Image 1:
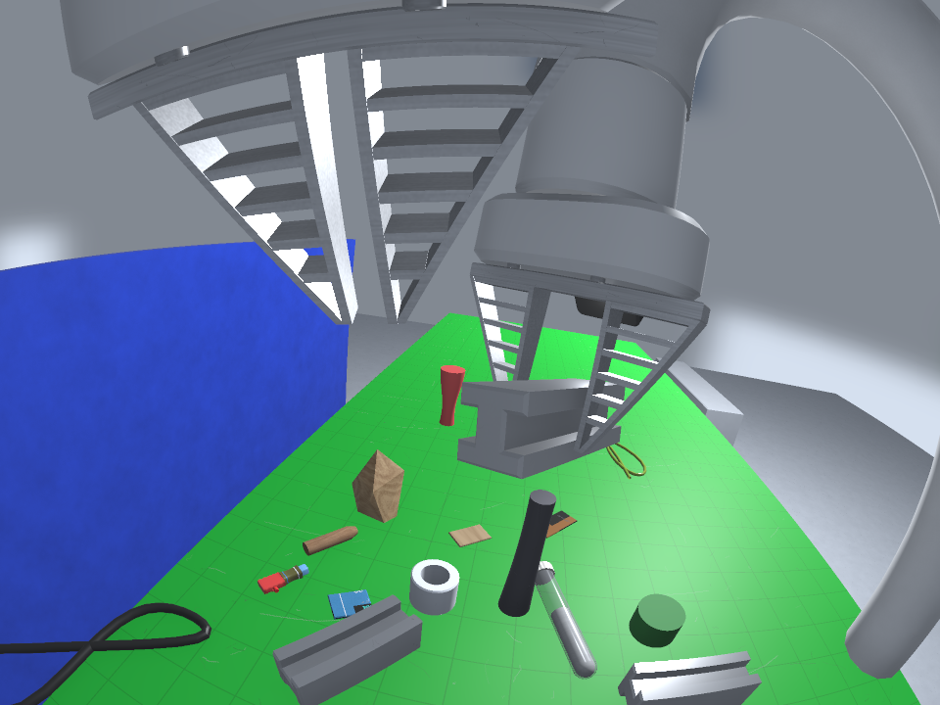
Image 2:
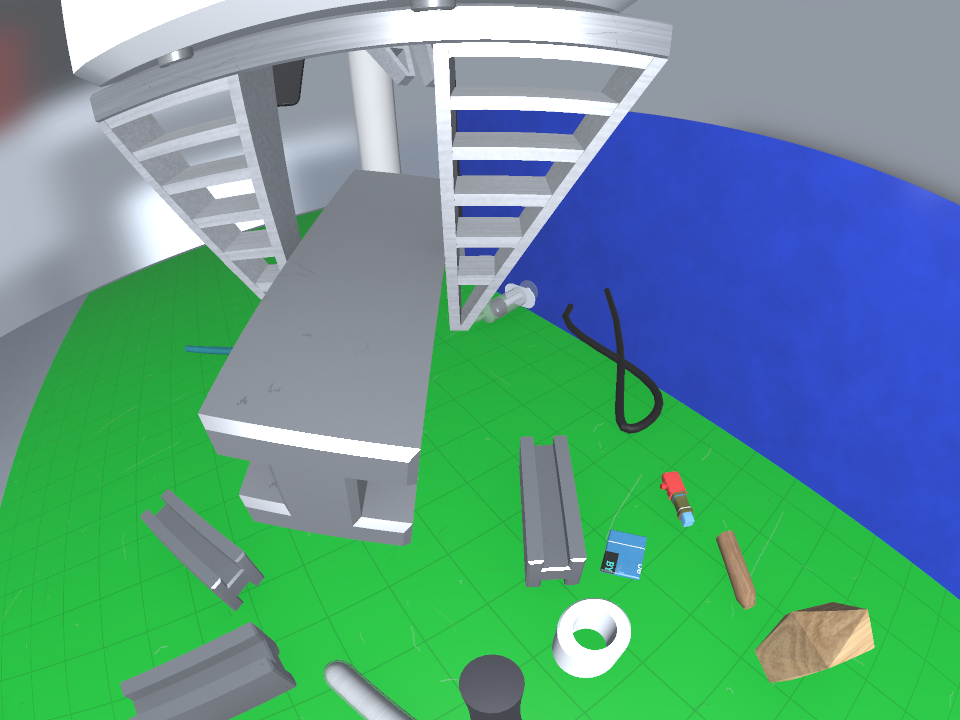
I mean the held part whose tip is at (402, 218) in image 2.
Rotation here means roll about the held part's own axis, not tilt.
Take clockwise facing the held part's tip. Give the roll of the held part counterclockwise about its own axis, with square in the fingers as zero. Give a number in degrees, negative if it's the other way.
+10

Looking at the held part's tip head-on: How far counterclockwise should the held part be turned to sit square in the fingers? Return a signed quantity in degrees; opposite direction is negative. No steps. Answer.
-10

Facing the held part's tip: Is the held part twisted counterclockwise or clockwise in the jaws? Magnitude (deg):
Counterclockwise, 10°

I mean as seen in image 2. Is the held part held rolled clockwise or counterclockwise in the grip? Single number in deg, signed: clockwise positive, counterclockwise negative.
+10
